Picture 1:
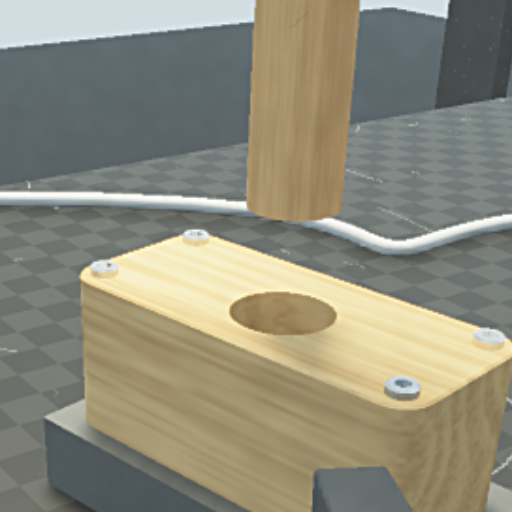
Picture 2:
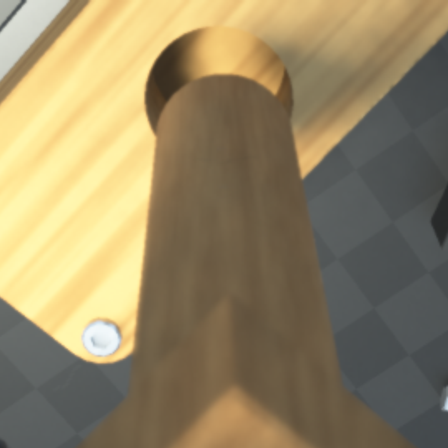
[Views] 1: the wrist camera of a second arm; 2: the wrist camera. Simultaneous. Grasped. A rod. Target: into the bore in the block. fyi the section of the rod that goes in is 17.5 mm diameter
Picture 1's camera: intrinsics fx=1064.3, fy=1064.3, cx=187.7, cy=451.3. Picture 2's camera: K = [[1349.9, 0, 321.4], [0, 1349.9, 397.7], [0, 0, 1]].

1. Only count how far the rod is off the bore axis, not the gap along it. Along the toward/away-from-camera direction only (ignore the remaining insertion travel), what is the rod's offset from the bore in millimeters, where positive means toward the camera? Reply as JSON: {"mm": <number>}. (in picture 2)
{"mm": 0.7}
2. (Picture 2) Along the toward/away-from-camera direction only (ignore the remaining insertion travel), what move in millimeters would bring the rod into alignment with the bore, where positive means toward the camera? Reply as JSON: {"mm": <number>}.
{"mm": -0.7}
